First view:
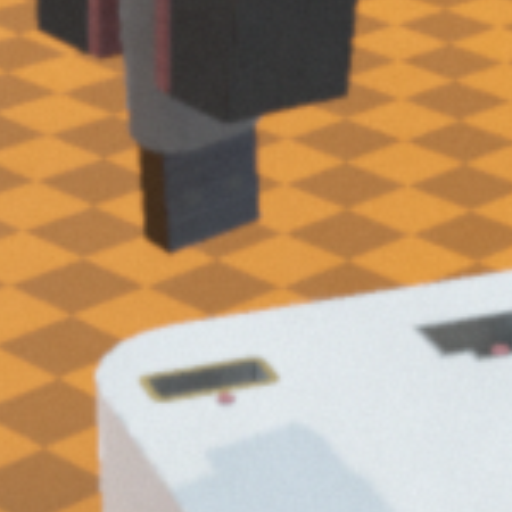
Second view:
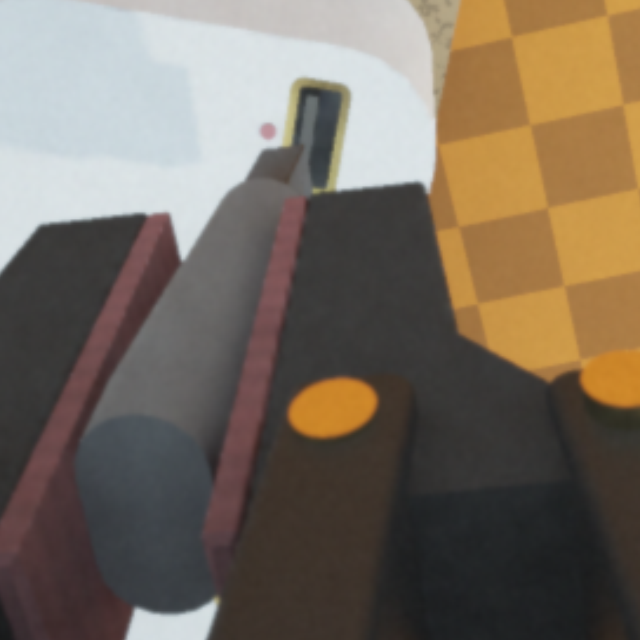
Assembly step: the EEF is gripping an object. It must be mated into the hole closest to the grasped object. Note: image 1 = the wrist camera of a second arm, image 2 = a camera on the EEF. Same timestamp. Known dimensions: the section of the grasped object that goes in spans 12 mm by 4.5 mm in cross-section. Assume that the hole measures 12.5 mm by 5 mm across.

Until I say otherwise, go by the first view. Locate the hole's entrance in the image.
[209, 379]
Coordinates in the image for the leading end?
[203, 230]
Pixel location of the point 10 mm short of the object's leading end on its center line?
[198, 144]
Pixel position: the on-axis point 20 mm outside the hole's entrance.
[204, 210]
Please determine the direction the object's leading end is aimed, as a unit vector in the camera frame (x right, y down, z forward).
[-0.05, 0.83, 0.56]
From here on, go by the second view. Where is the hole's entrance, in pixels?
[313, 138]
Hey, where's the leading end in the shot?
[292, 202]
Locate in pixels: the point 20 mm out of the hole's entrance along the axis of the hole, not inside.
[296, 215]
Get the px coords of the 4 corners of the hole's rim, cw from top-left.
[300, 84], [343, 92], [327, 190], [285, 183]
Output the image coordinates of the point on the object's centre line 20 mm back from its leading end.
[252, 293]
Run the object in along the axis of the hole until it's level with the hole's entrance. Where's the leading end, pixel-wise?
[309, 134]
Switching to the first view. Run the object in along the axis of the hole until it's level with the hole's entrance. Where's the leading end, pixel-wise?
[207, 382]
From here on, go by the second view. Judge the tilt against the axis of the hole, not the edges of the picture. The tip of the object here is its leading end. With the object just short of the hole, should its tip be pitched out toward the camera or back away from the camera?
Out toward the camera
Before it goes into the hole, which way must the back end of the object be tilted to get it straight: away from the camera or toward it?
The back end must be tilted 3° away from the camera.
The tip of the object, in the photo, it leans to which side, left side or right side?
right
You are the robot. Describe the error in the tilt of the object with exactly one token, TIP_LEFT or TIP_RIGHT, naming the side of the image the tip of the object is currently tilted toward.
TIP_RIGHT
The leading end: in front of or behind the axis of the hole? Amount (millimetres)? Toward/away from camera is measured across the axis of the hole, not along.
0.4 mm in front
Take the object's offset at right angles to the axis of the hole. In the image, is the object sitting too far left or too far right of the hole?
Left
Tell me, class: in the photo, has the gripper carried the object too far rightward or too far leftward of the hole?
It has carried it too far leftward.
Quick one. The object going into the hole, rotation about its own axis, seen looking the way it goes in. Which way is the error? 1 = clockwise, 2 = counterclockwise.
2
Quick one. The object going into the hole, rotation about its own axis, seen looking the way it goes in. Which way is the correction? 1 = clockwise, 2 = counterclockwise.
1
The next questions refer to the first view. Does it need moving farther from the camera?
Yes.
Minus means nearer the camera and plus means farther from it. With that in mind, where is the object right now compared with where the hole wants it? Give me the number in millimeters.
-0.7 mm
